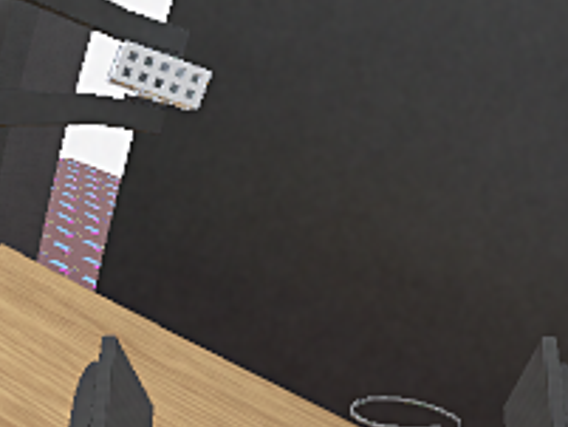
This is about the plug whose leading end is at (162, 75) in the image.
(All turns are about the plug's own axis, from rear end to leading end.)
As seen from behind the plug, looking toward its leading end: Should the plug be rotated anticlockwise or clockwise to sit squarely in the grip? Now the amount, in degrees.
clockwise, 4°
